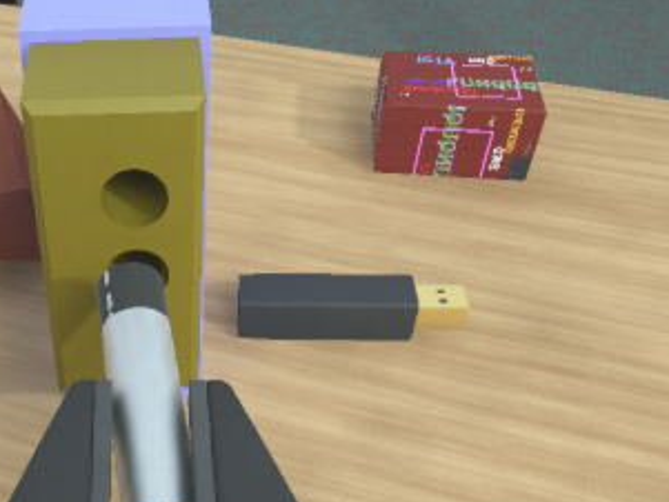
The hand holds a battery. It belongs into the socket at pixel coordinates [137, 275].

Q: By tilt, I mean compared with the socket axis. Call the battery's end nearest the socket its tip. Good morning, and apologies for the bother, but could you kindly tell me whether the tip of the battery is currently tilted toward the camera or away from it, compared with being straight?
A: Toward
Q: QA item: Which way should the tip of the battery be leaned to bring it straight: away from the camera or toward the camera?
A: The tip should be leaned 7° away from the camera.
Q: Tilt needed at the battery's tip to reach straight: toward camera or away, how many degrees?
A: Away, 7°
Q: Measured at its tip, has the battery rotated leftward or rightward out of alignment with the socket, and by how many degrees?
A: Leftward, 6°
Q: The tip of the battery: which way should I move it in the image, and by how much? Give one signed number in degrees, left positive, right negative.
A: -6°
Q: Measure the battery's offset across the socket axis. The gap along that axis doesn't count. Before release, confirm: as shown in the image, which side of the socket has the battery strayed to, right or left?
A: Left
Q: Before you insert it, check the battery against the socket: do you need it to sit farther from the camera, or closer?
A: Farther
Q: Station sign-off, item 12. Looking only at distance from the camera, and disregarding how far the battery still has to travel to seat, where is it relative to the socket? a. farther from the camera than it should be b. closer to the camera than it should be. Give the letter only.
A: b
